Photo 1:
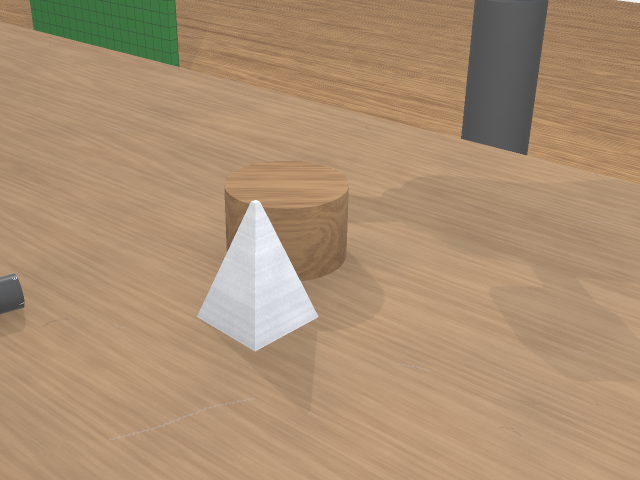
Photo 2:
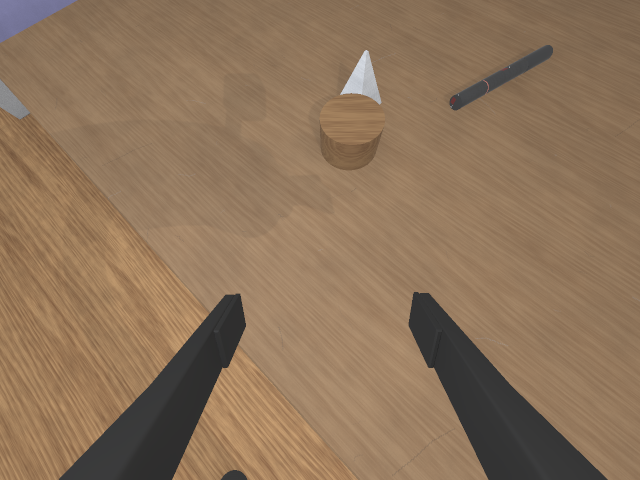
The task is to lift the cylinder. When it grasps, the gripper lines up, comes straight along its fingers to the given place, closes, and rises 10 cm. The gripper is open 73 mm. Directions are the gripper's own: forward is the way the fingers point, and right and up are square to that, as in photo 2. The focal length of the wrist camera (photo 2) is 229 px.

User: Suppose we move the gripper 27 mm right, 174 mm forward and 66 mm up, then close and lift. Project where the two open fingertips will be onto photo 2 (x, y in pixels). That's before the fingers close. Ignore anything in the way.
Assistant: (314, 146) and (385, 144)

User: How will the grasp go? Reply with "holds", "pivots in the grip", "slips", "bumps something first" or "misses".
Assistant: holds
